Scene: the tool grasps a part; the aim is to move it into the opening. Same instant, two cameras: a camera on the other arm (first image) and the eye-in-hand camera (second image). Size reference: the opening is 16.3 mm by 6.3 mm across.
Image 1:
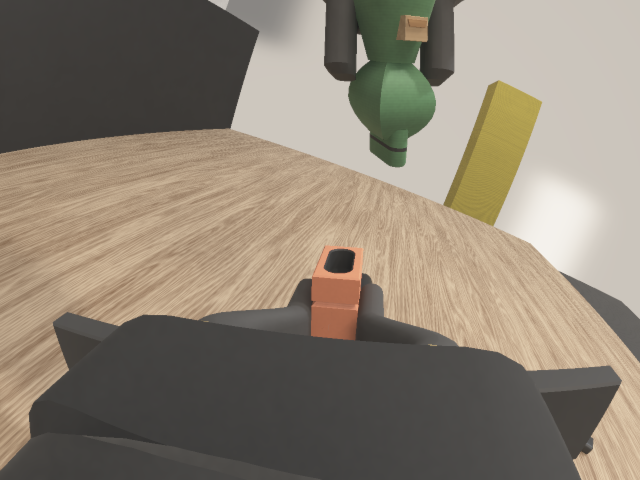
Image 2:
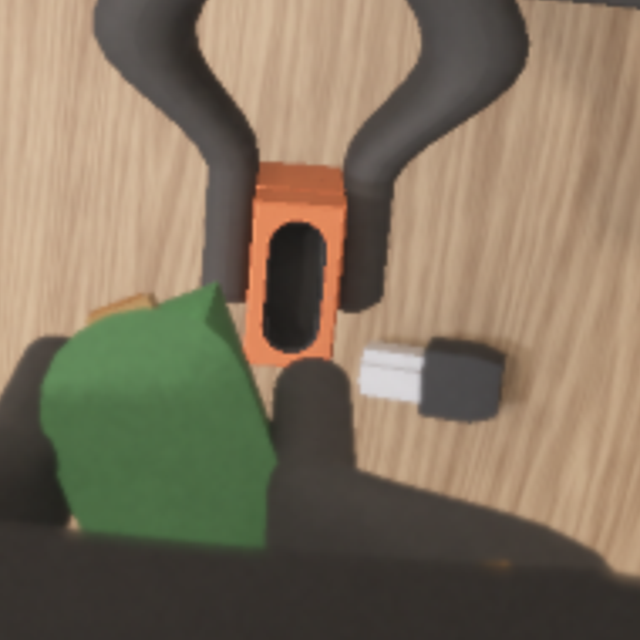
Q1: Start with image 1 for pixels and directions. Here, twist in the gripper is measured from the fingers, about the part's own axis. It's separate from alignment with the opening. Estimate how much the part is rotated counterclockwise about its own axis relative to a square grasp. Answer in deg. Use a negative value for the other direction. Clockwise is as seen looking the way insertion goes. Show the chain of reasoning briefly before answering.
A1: Across its tip, its midline runs from (378, 158) to (394, 156)
Square in the fingers, that would run from (377, 156) to (395, 157)
So it's rolled about 25° counterclockwise
So: 25
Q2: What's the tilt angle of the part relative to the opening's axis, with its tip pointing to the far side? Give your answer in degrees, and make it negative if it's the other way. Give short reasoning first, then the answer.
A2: If it were straight, the part would be seen about 85° from end-on
It's seen about 71° from end-on
Its rear end leans 85 - 71 = 14° to the near side, so its tip points to the far side
So: 14
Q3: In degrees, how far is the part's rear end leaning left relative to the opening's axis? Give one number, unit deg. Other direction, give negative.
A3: 1
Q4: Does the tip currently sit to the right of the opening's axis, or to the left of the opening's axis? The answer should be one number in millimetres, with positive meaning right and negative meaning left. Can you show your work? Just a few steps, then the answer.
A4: Tip at (386, 157), opening at (340, 260)
Gap along the axis ≈ 26.4 mm
Pushed straight in, it lands at (379, 260)
Its miss has a component of 38.6 px right
Scale that way ≈ 3.89 px/mm
Offset = 38.6 / 3.89 = 9.9 mm
So: 9.9
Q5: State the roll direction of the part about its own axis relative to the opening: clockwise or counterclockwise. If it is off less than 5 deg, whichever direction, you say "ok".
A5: Counterclockwise
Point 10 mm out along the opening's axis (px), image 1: (342, 222)
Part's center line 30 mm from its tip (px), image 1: (391, 29)
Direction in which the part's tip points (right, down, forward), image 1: [0.02, 0.84, 0.54]
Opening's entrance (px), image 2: (294, 288)
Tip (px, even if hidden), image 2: (194, 376)
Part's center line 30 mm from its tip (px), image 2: (168, 433)
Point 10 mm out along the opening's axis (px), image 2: (293, 316)
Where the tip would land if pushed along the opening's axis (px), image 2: (212, 293)
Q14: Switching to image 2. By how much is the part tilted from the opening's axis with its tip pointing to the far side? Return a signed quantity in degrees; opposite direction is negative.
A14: 14
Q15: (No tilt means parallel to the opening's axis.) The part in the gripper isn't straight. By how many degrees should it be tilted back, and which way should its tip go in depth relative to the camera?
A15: 14°, tip toward the camera
